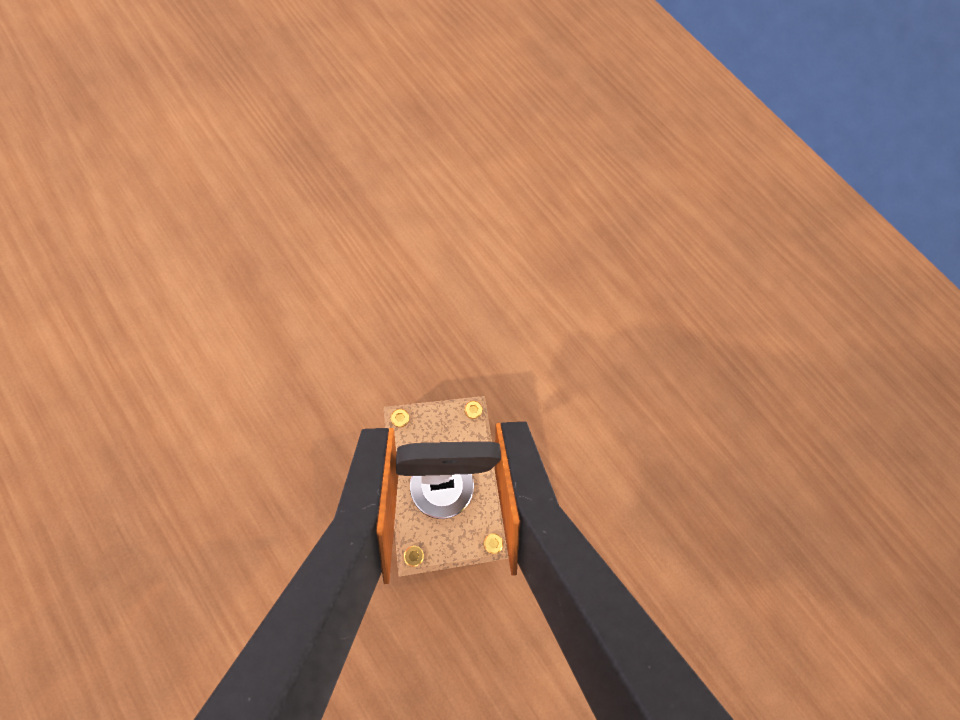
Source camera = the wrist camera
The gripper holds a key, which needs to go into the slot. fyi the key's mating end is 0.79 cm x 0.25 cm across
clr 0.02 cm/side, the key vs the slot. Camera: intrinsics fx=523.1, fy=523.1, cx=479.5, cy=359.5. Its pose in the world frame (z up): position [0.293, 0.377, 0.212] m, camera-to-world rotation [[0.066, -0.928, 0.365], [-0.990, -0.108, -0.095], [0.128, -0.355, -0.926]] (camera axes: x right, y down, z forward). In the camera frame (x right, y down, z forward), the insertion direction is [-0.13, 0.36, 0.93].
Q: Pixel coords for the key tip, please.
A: (434, 480)
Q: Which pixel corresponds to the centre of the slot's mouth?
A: (442, 485)
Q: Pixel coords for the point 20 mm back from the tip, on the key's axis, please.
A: (441, 468)
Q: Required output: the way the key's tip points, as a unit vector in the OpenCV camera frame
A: [-0.17, 0.36, 0.92]
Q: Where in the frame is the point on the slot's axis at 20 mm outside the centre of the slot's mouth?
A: (446, 476)
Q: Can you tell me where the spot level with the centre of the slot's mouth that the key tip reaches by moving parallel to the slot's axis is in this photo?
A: (431, 489)
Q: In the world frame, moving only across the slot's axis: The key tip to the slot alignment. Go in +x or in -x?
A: +x
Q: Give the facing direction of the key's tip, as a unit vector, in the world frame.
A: [-0.01, 0.04, -1.00]
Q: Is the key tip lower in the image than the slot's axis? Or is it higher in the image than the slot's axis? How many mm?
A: 1.5 mm lower
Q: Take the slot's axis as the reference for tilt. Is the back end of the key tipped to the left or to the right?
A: right
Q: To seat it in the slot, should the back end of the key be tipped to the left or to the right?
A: left
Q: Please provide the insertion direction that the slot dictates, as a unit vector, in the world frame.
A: [0.00, 0.00, -1.00]
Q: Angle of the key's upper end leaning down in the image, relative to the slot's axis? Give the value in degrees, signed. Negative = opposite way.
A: -1
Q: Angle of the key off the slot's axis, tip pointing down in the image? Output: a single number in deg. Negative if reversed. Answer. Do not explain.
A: +1
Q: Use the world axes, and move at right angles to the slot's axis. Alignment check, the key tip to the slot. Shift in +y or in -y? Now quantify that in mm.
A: 3.6 mm -y
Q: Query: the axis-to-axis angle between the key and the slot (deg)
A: 2
